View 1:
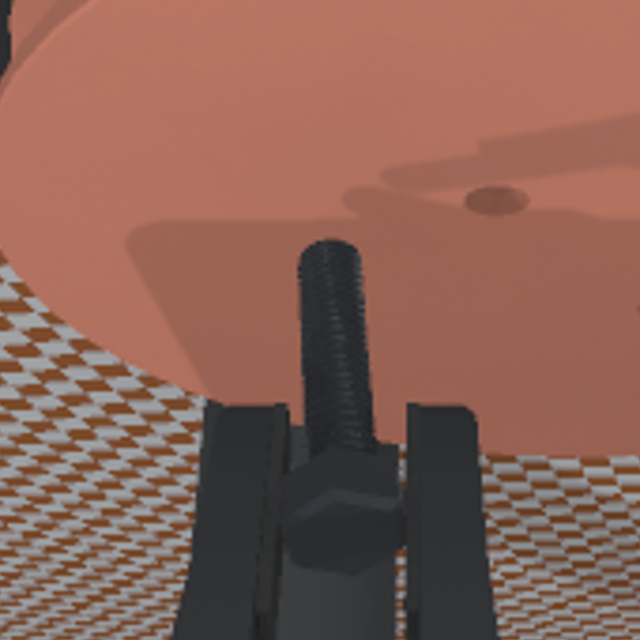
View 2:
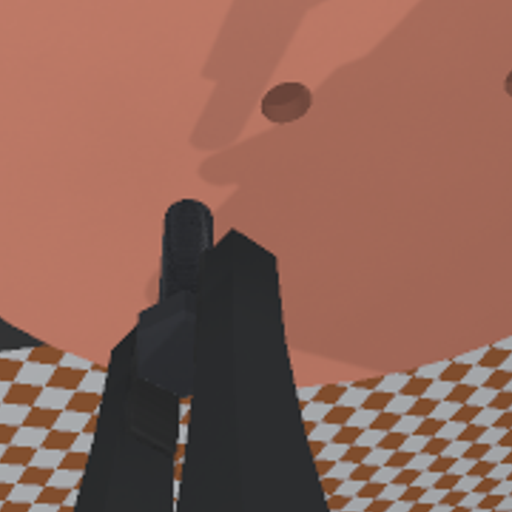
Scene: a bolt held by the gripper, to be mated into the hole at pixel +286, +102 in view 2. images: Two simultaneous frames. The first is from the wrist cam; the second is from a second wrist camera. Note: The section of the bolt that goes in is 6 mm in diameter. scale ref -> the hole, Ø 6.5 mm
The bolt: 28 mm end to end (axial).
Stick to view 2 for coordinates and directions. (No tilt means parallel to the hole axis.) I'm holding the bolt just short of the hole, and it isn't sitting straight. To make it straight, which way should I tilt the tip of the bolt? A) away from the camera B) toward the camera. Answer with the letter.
B

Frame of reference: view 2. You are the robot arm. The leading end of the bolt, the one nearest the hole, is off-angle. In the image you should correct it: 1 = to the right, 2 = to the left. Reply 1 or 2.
2

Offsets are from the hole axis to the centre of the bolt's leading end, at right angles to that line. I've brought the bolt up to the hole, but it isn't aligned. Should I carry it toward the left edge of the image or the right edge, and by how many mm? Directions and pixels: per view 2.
The right edge, 16 mm

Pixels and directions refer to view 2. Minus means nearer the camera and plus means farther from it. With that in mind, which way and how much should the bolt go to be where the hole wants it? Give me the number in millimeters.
-6 mm

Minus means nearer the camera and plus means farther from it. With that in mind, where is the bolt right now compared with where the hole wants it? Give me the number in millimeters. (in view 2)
+6 mm

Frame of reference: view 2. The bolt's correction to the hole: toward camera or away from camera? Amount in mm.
Toward camera, 6 mm.
